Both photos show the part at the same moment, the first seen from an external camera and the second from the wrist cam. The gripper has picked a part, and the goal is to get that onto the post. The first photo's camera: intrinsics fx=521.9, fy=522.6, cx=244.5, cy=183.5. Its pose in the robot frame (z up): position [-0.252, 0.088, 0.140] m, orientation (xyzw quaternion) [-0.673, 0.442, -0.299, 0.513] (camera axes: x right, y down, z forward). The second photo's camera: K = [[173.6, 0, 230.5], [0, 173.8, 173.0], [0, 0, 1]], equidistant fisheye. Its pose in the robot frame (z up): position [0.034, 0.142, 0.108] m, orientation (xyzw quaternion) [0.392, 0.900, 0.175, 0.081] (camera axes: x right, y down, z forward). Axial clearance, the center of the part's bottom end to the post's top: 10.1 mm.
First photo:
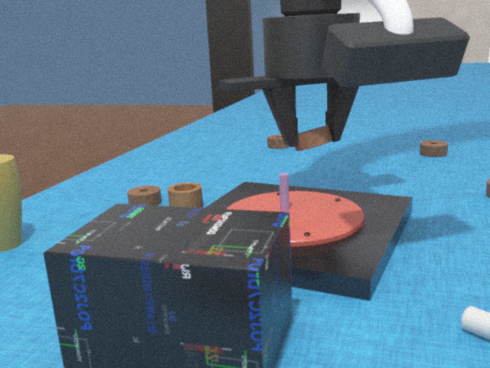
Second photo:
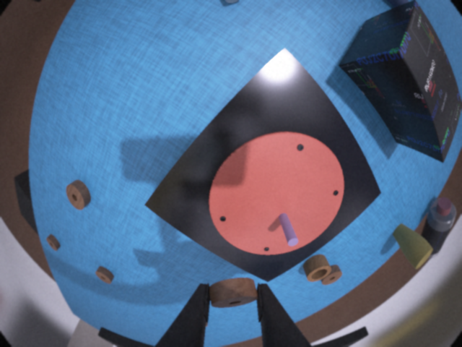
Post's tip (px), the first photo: [283, 174]
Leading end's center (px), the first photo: [314, 145]
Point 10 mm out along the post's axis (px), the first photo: [283, 159]
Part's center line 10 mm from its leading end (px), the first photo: [310, 132]
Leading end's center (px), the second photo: [231, 285]
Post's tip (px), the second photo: [293, 242]
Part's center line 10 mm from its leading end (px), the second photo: [234, 300]
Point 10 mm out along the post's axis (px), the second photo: [297, 255]
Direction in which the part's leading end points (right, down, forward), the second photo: [-0.17, -0.57, 0.80]
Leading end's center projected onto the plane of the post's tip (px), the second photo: [231, 272]
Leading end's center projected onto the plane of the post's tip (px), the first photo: [314, 159]

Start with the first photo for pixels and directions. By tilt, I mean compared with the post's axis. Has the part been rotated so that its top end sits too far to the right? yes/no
no

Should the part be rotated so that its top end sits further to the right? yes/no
yes

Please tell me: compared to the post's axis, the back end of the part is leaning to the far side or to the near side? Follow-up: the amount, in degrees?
Far side, 8°

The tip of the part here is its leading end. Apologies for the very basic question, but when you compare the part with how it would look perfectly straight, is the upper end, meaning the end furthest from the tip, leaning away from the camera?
Yes

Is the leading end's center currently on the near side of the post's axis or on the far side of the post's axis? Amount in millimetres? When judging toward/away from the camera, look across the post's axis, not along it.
Far side, 37.8 mm

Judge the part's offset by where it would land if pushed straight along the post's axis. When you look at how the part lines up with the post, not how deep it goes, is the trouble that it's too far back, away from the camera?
Yes

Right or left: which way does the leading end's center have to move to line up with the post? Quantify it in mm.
Left, 21.4 mm

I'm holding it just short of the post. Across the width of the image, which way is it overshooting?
To the right.

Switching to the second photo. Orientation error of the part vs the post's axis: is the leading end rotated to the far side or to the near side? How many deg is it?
Near side, 15°
